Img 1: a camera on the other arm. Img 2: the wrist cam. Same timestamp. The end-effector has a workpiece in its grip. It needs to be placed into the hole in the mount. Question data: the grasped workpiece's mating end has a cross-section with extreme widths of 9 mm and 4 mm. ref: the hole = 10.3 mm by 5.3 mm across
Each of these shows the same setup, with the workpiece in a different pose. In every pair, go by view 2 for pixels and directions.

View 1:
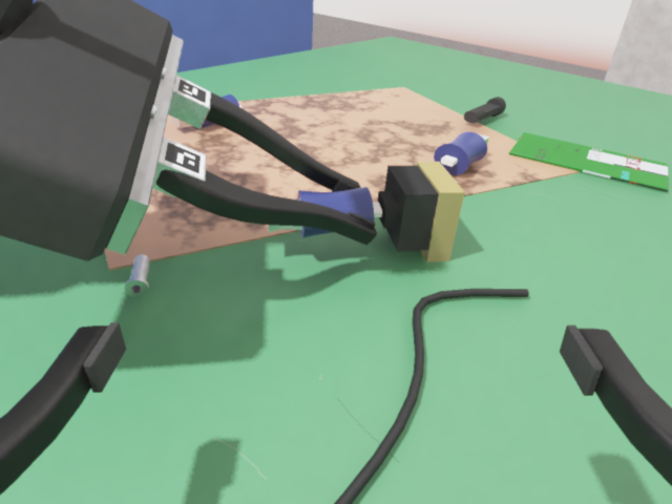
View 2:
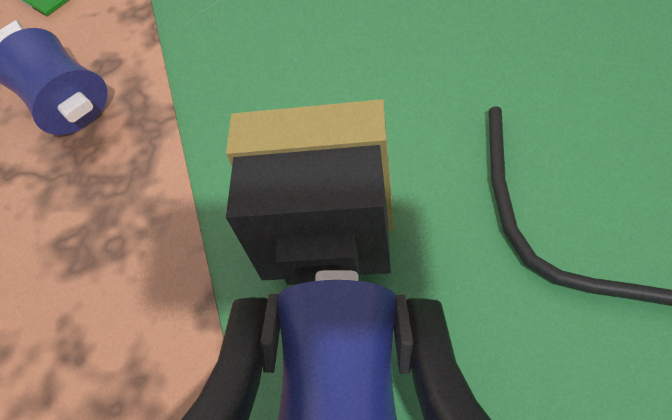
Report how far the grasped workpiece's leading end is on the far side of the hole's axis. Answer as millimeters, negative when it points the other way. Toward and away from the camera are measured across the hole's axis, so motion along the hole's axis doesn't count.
-3.1
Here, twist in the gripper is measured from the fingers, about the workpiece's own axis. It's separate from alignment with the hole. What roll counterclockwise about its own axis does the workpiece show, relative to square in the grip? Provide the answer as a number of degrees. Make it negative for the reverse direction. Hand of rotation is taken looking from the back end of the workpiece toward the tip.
0.0
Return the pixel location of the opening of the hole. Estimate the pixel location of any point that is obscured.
[318, 271]
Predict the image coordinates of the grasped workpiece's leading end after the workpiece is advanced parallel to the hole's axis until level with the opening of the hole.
[336, 265]

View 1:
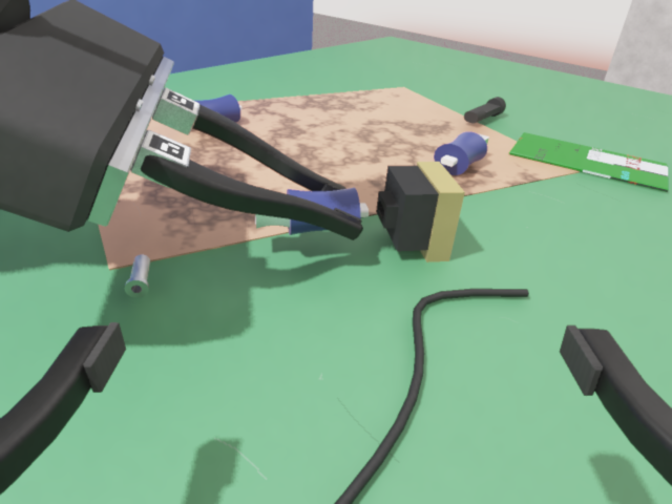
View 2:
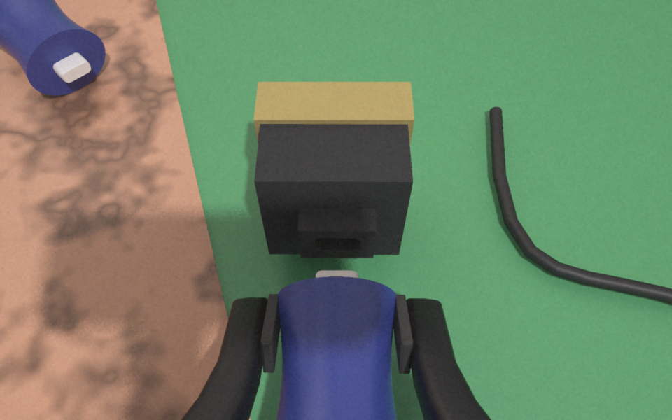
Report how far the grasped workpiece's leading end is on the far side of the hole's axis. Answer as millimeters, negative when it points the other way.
0.0
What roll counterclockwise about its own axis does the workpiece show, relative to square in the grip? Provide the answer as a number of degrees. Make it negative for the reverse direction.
0.0
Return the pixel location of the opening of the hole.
[337, 245]
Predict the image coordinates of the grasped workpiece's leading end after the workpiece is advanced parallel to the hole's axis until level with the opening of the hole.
[337, 245]

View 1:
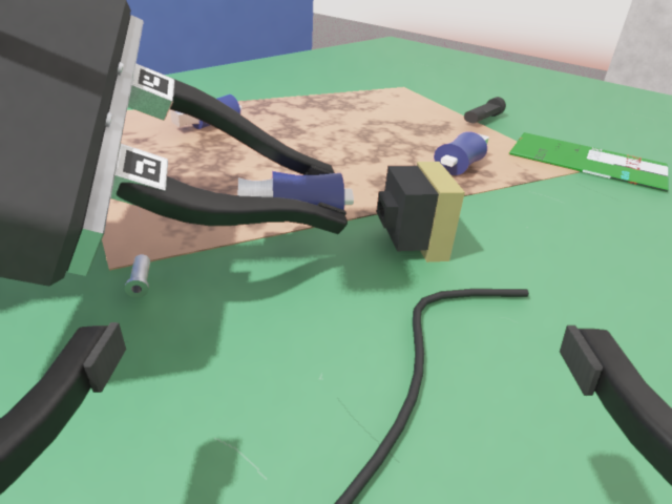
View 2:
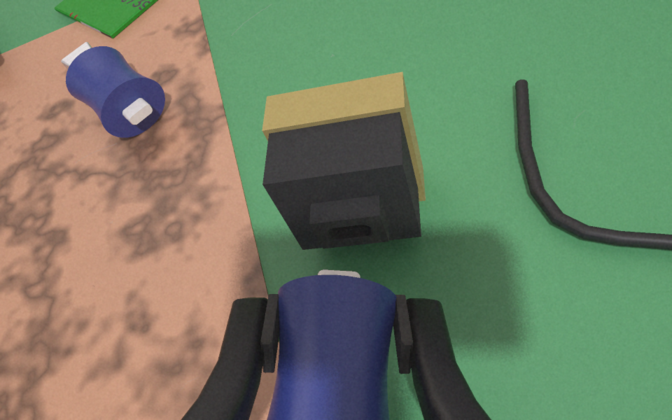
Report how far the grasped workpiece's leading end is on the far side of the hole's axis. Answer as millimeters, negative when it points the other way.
-6.6
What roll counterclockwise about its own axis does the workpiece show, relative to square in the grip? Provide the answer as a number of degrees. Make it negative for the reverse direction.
0.0
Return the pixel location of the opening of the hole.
[350, 233]
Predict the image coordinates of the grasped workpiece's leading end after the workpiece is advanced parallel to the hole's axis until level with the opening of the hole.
[340, 217]

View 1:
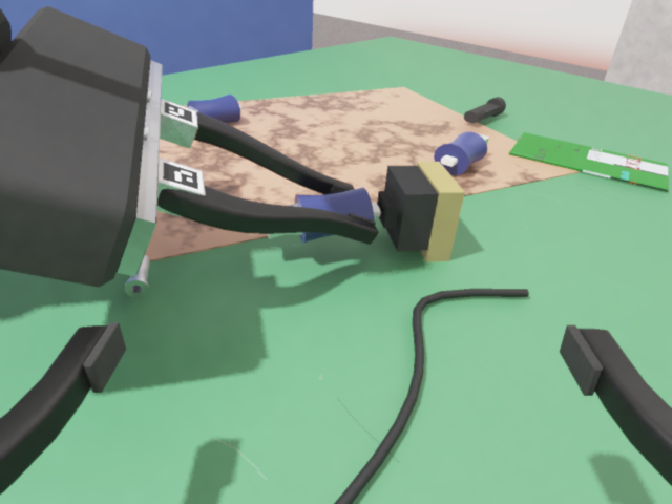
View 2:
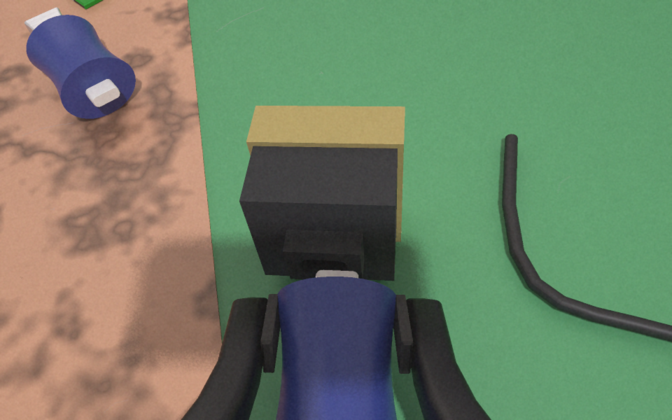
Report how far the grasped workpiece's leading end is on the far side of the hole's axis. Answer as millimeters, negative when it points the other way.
-2.6
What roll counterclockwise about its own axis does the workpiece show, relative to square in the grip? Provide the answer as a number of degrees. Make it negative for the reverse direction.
-4.8
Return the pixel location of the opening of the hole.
[323, 267]
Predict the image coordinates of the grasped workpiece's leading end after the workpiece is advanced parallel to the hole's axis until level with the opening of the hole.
[338, 263]

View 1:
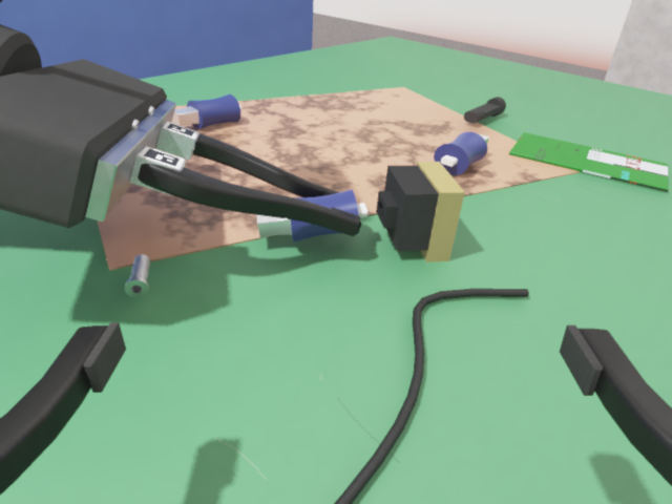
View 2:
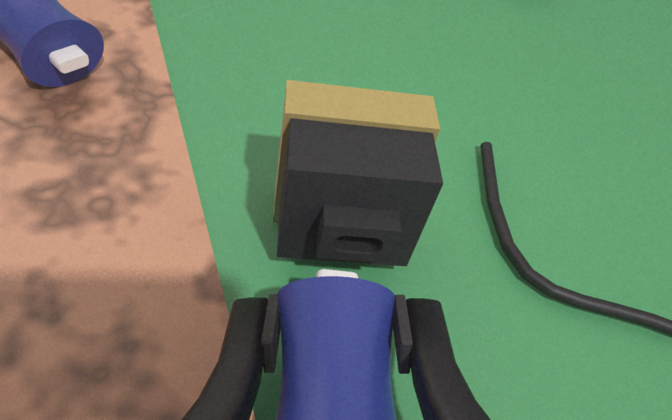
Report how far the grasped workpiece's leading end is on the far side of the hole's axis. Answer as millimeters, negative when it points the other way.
+1.6
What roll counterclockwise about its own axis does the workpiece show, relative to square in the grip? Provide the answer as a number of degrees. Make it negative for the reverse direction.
-12.4
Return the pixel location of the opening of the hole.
[357, 245]
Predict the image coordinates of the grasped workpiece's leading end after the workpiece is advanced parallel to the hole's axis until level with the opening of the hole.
[336, 250]

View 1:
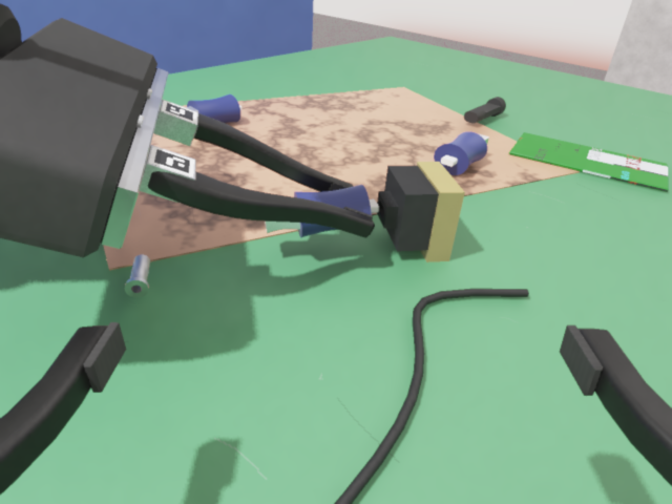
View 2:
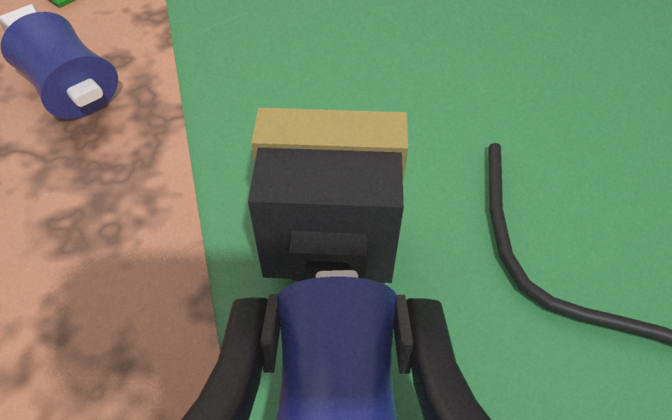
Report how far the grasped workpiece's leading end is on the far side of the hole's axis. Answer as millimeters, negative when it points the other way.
-3.4
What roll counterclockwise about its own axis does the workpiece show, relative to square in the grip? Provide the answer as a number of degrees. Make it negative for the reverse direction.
+4.3
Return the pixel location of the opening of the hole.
[328, 268]
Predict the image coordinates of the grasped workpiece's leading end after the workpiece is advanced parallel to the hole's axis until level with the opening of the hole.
[337, 260]
